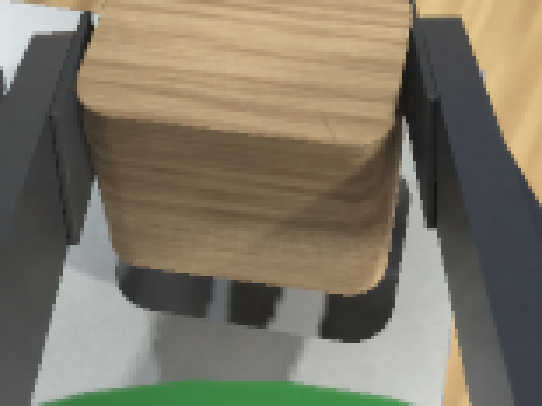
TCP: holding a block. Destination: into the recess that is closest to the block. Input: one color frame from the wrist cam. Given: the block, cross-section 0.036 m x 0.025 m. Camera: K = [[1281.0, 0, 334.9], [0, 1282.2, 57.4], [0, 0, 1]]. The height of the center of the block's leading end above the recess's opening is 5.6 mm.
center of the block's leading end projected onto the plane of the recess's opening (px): (261, 217)
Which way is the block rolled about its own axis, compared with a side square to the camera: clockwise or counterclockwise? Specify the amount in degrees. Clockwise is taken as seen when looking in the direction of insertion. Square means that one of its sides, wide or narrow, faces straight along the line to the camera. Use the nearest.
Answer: clockwise, 14°
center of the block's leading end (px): (259, 200)
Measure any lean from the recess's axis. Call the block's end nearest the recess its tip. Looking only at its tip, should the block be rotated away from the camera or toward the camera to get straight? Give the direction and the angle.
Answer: Away from the camera, 11°
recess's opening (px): (265, 232)
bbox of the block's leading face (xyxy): [101, 111, 405, 300]
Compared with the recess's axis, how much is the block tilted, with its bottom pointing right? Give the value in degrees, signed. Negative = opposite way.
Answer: -2
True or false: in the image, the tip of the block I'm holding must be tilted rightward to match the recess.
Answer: True
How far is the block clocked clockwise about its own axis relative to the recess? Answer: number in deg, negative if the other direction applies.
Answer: -1
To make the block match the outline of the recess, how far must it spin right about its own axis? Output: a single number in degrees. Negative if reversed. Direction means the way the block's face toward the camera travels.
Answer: -1
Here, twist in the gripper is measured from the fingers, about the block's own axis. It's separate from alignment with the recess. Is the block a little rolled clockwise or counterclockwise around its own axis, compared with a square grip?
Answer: clockwise
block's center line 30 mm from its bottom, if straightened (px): (245, 93)
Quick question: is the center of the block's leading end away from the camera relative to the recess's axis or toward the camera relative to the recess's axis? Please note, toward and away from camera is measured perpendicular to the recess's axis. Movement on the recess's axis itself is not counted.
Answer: away
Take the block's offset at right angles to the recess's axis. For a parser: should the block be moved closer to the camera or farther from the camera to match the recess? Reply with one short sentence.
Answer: It should be moved closer to the camera.
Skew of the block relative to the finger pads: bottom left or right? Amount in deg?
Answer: left, 1°
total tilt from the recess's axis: 11°
